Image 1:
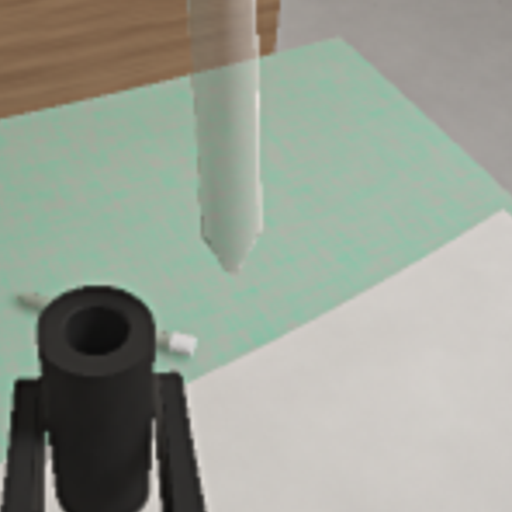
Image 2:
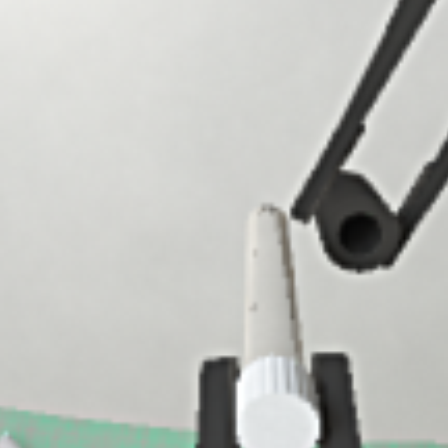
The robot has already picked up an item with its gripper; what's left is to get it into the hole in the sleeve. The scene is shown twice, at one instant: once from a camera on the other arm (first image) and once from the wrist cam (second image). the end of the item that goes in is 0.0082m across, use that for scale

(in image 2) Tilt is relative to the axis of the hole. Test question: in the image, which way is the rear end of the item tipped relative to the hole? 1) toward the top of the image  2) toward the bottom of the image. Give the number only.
2
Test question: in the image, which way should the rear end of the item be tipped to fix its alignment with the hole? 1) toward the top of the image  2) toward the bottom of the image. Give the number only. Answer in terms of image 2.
1
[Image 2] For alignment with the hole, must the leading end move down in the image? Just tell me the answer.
Yes
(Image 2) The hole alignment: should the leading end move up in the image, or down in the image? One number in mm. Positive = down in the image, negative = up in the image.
+5.3
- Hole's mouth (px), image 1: (95, 328)
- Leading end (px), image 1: (232, 269)
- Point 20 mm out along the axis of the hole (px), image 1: (91, 229)
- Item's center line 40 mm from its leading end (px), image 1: (222, 17)
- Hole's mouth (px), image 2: (360, 234)
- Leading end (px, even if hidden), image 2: (267, 215)
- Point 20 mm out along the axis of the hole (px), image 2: (369, 252)
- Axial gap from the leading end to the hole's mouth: 5.1 mm
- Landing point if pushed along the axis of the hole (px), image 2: (267, 211)
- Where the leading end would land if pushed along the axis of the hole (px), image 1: (229, 292)
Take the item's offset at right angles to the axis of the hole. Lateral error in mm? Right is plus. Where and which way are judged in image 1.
18.9 mm
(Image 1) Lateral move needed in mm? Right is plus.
-18.9 mm
